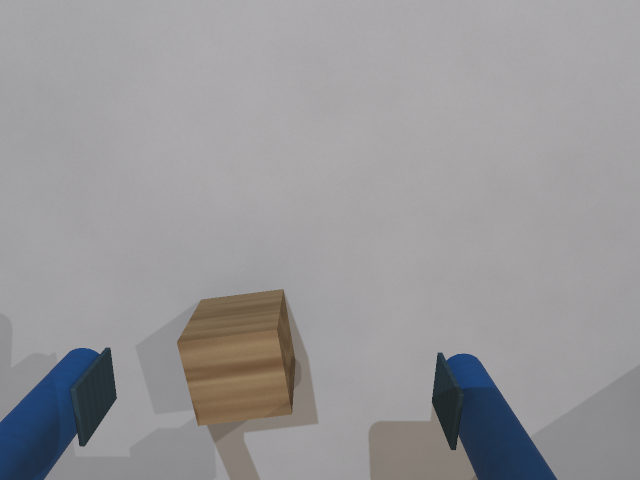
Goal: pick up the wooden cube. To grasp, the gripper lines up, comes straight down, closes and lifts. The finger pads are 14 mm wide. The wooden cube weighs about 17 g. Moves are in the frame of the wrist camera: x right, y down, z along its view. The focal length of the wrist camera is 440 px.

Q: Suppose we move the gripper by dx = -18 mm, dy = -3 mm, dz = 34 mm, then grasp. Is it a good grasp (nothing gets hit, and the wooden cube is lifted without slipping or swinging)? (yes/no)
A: yes
